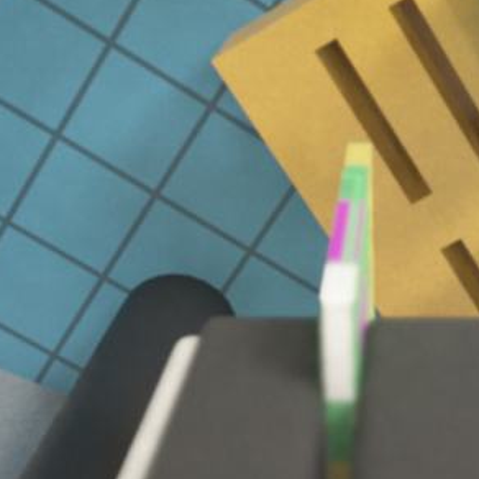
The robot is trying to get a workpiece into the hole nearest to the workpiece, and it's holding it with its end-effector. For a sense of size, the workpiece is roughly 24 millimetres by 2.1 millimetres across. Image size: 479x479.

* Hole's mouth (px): [375, 123]
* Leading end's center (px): [362, 262]
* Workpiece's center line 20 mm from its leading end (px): [350, 368]
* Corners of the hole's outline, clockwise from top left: [313, 51], [336, 37], [433, 193], [411, 205]
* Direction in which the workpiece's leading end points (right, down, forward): [0.00, -0.36, 0.93]
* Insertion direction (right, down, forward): [0.00, -0.36, 0.93]

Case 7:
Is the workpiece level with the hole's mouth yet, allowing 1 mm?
No
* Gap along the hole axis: 0.0447 m
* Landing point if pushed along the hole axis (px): [376, 126]

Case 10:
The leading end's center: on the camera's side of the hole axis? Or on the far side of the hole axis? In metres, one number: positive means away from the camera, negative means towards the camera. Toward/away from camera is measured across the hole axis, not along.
0.0003

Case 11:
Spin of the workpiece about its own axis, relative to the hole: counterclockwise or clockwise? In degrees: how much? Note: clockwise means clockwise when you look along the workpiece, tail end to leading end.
31° clockwise

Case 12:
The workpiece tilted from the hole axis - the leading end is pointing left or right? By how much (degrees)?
0°
